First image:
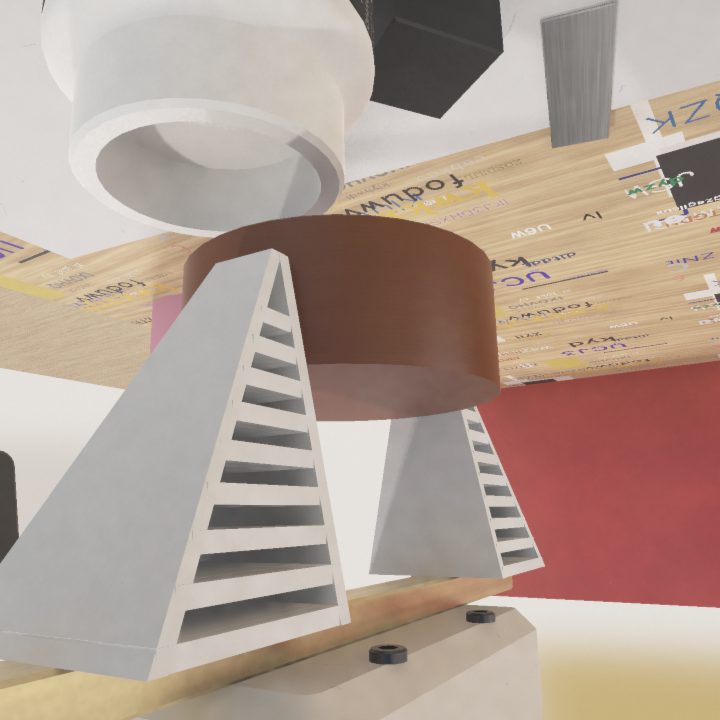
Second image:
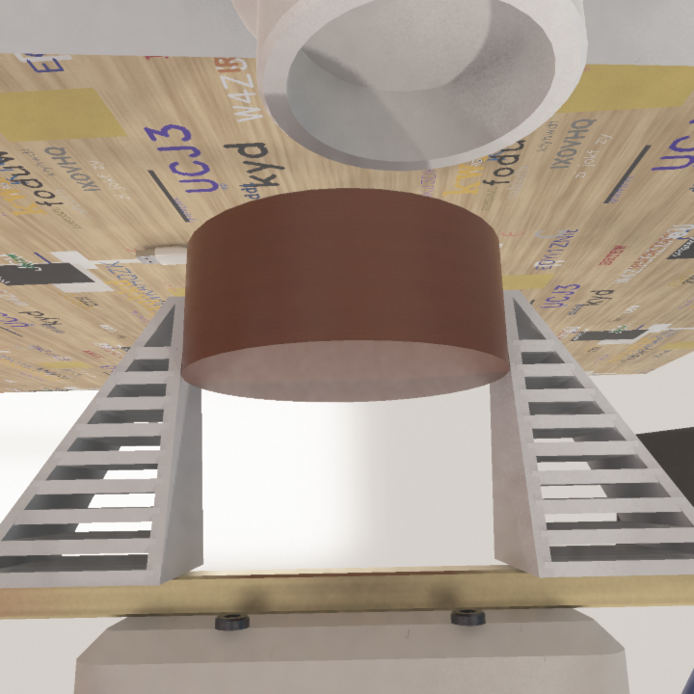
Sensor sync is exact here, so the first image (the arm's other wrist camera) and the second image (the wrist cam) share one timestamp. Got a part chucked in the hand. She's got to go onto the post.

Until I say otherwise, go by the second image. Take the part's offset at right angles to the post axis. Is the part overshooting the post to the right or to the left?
left

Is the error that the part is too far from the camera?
Yes
